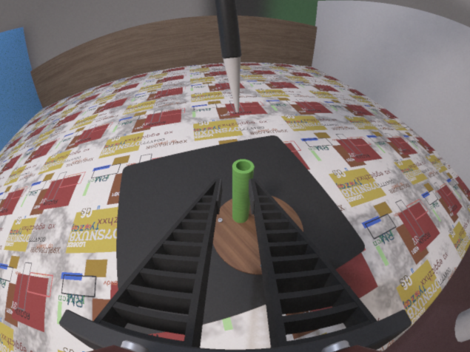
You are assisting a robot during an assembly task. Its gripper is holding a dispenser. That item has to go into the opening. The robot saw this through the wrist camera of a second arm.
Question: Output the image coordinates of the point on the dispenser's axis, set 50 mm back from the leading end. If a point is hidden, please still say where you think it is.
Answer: (229, 37)
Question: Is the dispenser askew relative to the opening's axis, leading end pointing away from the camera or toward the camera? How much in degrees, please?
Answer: Toward, 7°
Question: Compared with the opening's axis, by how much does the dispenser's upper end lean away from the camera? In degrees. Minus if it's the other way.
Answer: 7
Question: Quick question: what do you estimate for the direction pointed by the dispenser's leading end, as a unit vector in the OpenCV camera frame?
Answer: [0.10, 0.78, 0.61]
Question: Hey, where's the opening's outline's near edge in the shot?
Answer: (243, 170)
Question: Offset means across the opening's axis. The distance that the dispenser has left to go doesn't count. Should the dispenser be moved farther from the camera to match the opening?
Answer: No
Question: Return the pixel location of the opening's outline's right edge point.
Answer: (250, 166)
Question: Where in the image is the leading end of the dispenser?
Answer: (237, 111)
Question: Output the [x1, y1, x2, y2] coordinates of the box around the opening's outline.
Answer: [235, 161, 250, 170]
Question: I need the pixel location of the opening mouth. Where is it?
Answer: (243, 165)
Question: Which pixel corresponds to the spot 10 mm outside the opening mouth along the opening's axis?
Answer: (243, 155)
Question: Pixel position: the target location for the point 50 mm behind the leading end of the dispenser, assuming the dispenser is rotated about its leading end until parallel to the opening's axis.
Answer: (239, 37)
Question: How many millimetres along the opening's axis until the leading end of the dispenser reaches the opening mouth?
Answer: 42.9 mm
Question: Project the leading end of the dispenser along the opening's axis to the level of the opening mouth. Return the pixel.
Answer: (236, 160)
